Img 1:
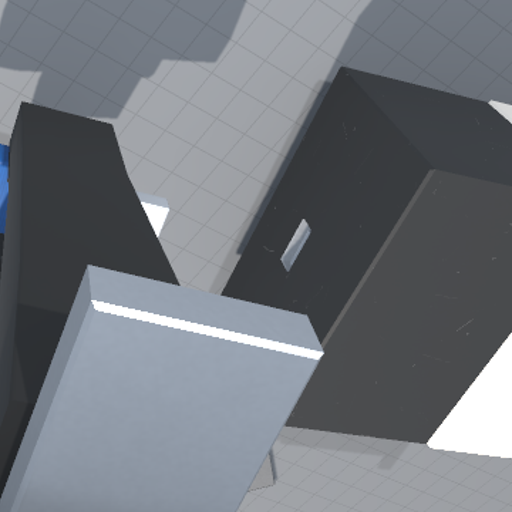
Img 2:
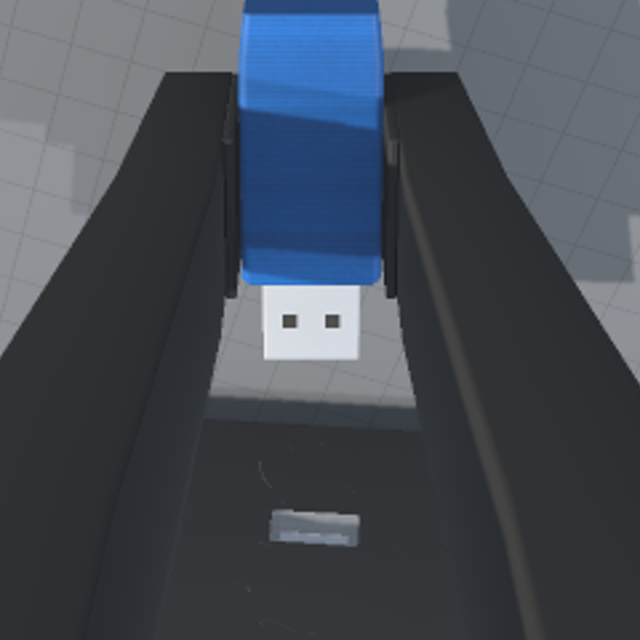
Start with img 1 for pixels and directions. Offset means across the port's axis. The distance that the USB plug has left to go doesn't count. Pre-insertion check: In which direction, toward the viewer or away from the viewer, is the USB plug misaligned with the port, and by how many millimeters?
Toward the viewer, 1 mm

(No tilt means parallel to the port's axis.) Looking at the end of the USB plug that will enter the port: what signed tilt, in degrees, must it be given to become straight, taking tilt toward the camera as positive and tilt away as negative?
-6°

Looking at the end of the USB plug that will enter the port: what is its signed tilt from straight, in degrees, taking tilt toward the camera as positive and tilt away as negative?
6°

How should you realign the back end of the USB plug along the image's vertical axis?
Tilt it down

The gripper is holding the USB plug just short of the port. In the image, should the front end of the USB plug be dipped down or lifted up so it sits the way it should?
up

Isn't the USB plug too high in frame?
No

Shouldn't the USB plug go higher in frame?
Yes

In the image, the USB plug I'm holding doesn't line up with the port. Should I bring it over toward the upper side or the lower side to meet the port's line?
upper
